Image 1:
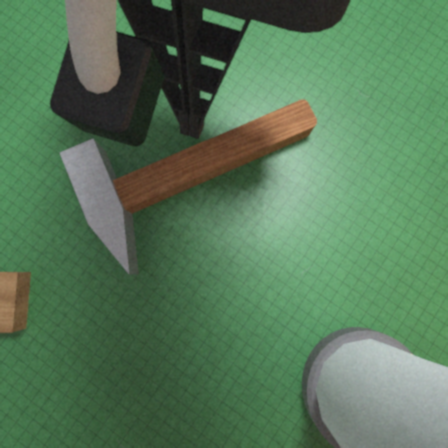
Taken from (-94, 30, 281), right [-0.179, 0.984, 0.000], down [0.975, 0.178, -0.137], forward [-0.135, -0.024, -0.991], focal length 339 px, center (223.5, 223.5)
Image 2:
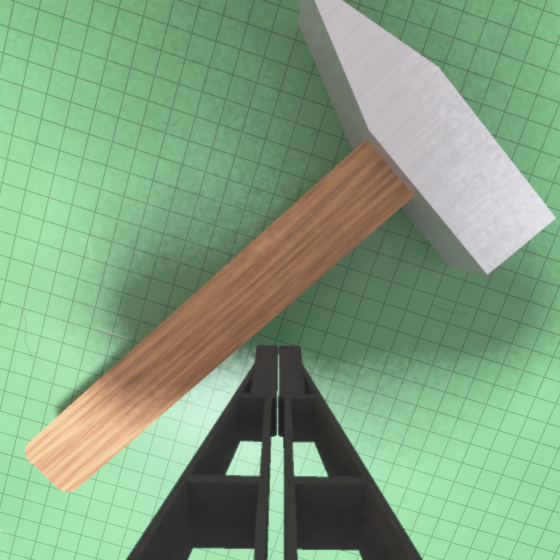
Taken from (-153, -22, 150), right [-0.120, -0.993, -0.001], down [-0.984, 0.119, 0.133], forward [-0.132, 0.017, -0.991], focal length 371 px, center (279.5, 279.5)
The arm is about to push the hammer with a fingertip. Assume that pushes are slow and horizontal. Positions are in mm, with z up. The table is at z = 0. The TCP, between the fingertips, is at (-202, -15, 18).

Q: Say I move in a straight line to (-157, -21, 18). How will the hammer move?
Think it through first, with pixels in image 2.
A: The push goes from (278, 363) to (277, 239).
In image 2, it goes mostly up.
The center of mass is at (400, 169). Projected to the push's height, it's at (405, 167).
The push's line passes left of the center of mass.
Pushing up, left of the center of mass, turns it clockwise.
Answer: It slides, and turns clockwise by about 25° (seen from above).

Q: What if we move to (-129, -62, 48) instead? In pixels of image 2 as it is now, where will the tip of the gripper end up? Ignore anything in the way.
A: (419, 119)

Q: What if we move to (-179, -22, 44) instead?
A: (290, 317)

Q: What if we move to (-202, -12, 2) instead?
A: (270, 350)

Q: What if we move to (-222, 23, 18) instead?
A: (185, 424)
